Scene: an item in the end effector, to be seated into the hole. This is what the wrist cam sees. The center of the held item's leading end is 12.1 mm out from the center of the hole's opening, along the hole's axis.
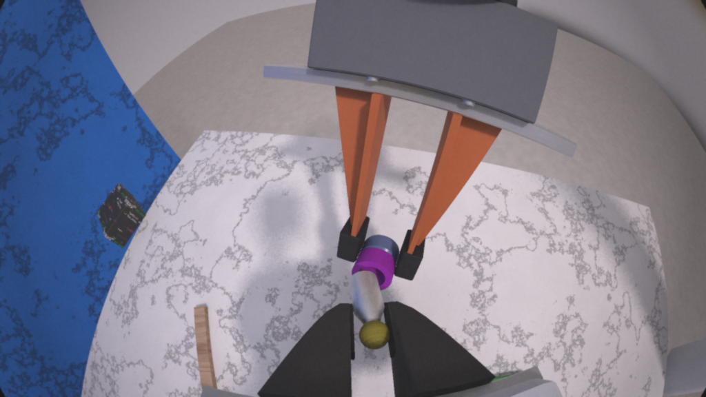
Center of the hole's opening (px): (371, 276)
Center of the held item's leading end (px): (362, 279)
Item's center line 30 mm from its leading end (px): (375, 337)
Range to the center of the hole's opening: 12.7 cm
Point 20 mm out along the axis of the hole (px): (359, 307)
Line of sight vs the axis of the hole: 48°
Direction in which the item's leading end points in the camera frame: [-0.12, -0.46, 0.88]
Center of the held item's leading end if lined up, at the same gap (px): (364, 294)
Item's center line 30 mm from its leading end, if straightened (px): (339, 335)
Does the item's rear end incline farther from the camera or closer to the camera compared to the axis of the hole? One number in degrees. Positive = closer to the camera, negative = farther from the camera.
7
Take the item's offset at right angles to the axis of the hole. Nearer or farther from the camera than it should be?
nearer
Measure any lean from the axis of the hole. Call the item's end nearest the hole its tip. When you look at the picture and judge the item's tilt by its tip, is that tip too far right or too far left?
The tip is too far left.
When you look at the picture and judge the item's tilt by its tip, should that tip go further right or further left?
The tip should go further right.
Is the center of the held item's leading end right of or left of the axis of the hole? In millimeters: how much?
Left, 3 mm
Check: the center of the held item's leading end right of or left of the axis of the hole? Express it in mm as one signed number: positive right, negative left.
-3
